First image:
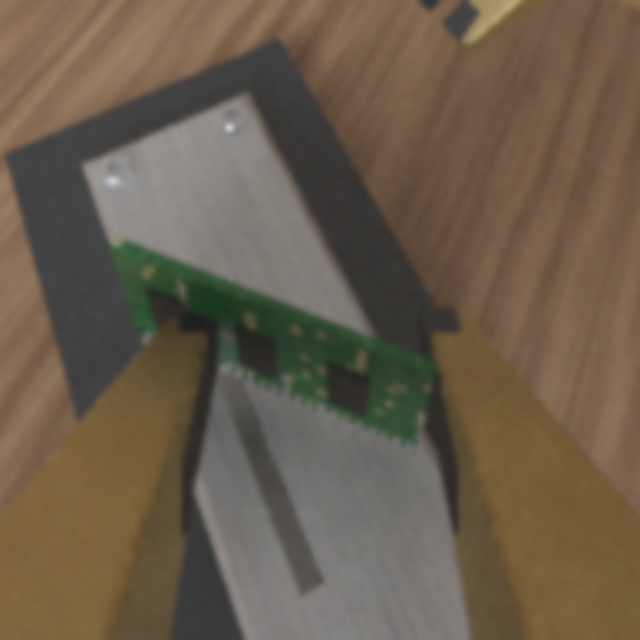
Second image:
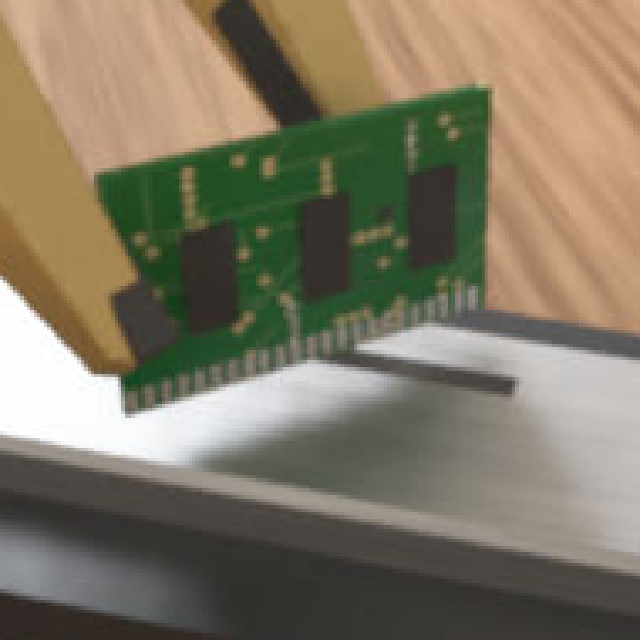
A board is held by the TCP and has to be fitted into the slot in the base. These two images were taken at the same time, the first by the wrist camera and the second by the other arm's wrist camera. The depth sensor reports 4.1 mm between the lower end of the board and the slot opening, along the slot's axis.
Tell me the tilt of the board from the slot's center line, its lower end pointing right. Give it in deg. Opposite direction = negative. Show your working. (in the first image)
Lower end at (273, 387)
30 mm back along its center line: (266, 311)
If it were straight, that would be at (266, 311)
The difference has a component of 0.0 px left
At about 7.41 px/mm, that's 0.0 / 7.41 = 0.0 mm
Its rear end leans asin(0.0 / 30) = 0° that way
=> 0
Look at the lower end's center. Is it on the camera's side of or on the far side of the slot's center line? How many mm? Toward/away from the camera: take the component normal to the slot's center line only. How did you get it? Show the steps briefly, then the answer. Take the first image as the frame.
The first image: lower end at (273, 387), slot at (243, 413)
The second image: lower end at (313, 356), slot at (329, 354)
Let g be the gap along the axis, d the offset away from the first image's camera, and s the offset to the right in the first image
s ≈ 5.3 mm
In the first image it looks 2.3 mm out along the axis: 0.28 g + 0.96 d - 0.05 s = 2.3
In the second image it looks -0.2 mm out along the axis: 0.77 g - 0.38 d - 0.51 s = -0.2
Solving: g = 4.0 mm, d = 1.5 mm
=> Far side, 1.5 mm
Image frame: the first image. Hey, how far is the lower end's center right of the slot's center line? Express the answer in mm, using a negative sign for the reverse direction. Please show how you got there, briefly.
Lower end at (273, 387), slot at (243, 413)
Gap along the axis ≈ 4.1 mm
Pushed straight in, it lands at (274, 396)
Its miss has a component of 33.6 px right
Scale that way ≈ 6.32 px/mm
Offset = 33.6 / 6.32 = 5.3 mm
=> 5.3
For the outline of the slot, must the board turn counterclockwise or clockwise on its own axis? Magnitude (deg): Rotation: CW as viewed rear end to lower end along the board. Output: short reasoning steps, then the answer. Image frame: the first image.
Across its lower end, its midline runs from (144, 332) to (414, 447)
Matched to the slot, that would run from (217, 256) to (343, 549)
So it's rolled about 42° counterclockwise
=> Clockwise, 42°
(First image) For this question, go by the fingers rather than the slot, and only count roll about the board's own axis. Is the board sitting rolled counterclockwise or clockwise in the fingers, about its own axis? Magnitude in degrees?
Clockwise, 21°
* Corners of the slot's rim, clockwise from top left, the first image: (177, 278), (197, 269), (324, 582), (301, 597)
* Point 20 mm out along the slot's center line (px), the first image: (235, 368)
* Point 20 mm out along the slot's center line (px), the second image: (325, 226)
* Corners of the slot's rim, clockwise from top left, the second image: (156, 313), (519, 378), (511, 397), (143, 330)
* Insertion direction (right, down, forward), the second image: [-0.06, 0.87, 0.49]
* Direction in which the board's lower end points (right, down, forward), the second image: [-0.06, 0.87, 0.49]
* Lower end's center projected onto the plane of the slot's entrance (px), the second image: (314, 382)
